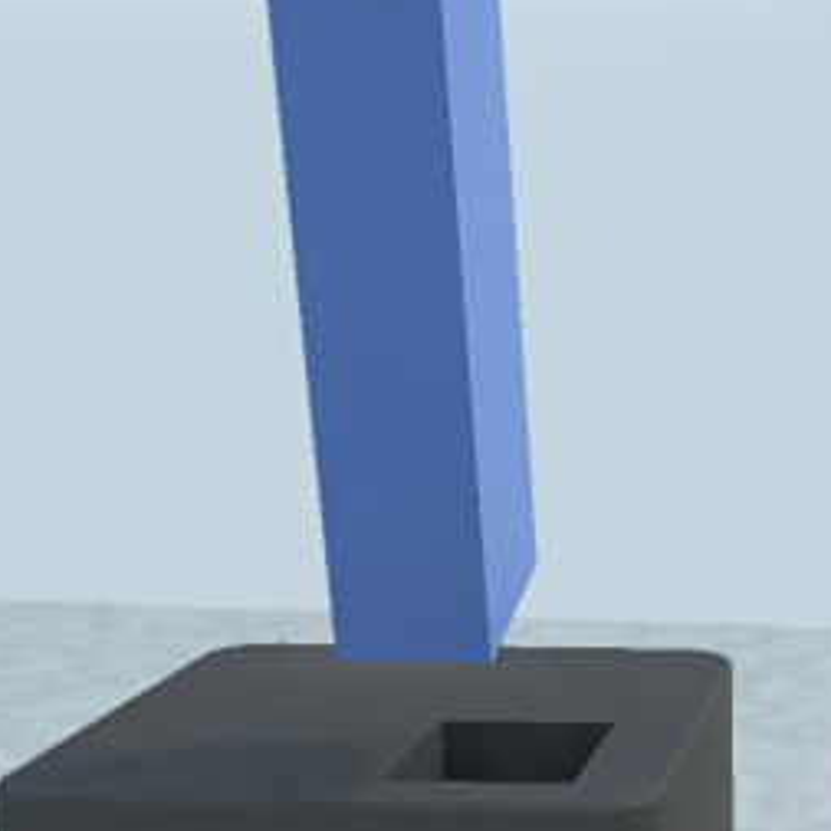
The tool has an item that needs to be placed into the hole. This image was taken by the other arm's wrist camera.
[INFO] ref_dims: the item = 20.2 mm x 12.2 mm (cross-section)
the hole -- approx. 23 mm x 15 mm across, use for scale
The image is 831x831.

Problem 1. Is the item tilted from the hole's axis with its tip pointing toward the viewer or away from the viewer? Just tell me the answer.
Away
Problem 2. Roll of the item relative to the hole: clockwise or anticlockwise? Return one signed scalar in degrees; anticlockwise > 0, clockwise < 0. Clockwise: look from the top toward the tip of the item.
-1
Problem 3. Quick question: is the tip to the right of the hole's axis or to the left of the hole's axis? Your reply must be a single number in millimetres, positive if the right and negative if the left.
-4.8
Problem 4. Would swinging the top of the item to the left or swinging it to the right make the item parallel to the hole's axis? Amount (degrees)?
Right, 3 degrees
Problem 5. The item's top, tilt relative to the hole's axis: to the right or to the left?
Left
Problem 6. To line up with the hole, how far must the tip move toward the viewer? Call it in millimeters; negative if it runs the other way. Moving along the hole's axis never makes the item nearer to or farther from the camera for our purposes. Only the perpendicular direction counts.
1.0
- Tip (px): (440, 609)
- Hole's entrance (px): (504, 750)
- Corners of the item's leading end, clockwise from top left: (394, 559), (537, 562), (491, 663), (336, 660)
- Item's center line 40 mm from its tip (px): (398, 112)
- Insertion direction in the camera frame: [-0.01, 0.97, 0.22]
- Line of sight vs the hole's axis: 78 degrees
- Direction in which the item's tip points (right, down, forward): [0.00, 0.89, 0.46]
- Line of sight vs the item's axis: 67 degrees
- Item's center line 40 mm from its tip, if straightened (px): (424, 98)
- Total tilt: 14 degrees
